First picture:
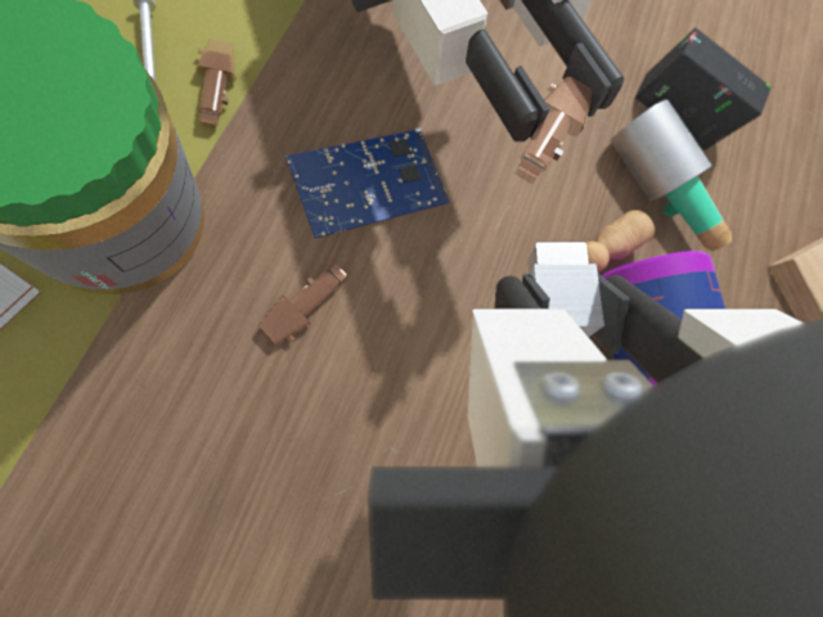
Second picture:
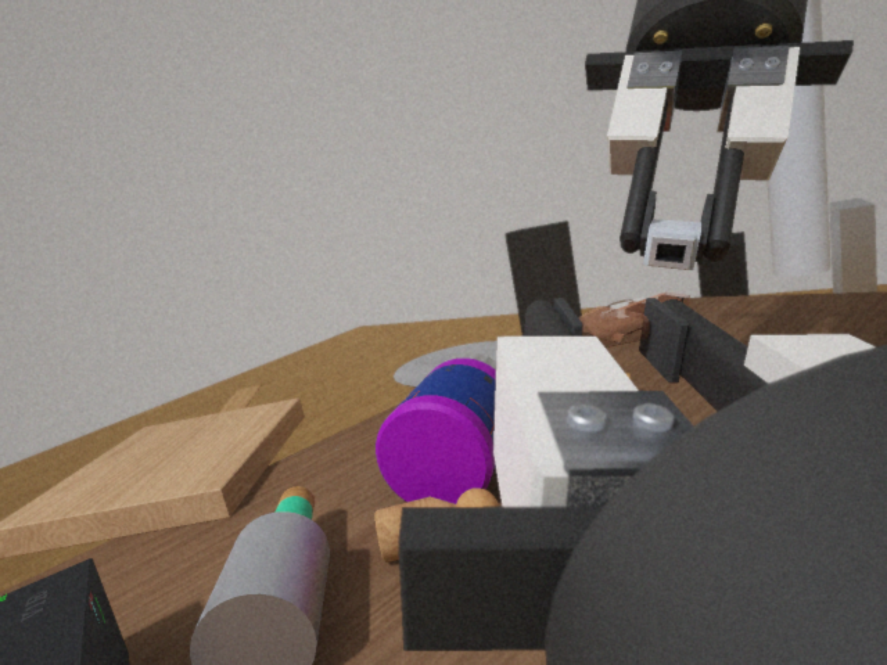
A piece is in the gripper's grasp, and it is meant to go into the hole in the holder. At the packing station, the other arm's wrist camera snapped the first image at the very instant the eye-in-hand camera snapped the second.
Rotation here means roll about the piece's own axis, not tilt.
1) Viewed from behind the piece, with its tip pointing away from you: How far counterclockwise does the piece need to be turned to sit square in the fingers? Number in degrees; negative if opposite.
-9.8

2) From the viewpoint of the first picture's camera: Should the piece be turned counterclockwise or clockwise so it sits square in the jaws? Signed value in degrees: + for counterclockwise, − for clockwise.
9.8
